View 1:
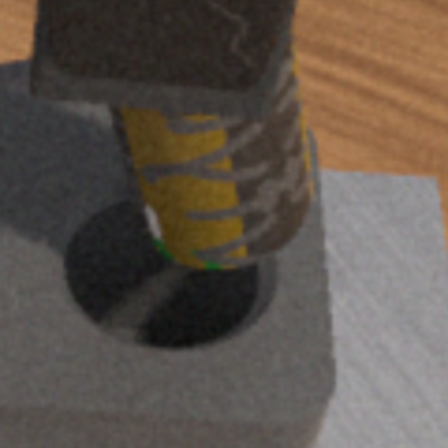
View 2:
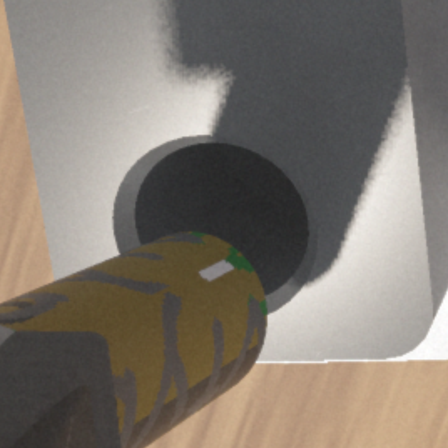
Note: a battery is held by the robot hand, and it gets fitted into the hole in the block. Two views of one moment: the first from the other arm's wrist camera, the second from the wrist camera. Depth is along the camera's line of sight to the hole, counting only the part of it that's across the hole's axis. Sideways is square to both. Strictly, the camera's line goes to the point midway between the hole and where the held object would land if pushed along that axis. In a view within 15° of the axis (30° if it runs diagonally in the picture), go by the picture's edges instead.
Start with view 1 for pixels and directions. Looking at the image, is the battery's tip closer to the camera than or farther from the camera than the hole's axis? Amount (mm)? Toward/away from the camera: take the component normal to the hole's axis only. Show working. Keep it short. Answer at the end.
View 1: tip at (223, 197), hole at (163, 260)
View 2: tip at (192, 314), hole at (215, 231)
Let g be the gap along the axis, d the offset away from view 1's camera, and s the offset to the right in view 1
s ≈ 4.8 mm
In view 1 it looks 7.4 mm out along the axis: 0.66 g + 0.75 d - 0.01 s = 7.4
In view 2 it looks 7.8 mm out along the axis: 0.6 g - 0.46 d + 0.65 s = 7.8
Solving: g = 9.2 mm, d = 1.8 mm
Answer: Farther, 1.8 mm

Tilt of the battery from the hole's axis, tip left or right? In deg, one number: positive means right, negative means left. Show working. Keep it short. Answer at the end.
Tip at (223, 197)
10 mm back along its center line: (212, 138)
If it were straight, that would be at (238, 129)
The difference has a component of 24.2 px left
At about 10.21 px/mm, that's 24.2 / 10.21 = 2.4 mm
Its back end leans asin(2.4 / 10) = 14° that way, so its tip points right
Answer: 14

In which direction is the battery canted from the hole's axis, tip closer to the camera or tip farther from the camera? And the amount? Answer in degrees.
Farther, 9°
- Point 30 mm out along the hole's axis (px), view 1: (203, 54)
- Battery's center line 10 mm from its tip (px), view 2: (133, 346)
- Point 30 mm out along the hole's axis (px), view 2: (64, 395)
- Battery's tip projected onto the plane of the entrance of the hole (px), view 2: (229, 269)
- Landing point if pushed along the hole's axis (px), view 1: (210, 256)

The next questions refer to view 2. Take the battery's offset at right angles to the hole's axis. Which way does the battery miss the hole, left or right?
right
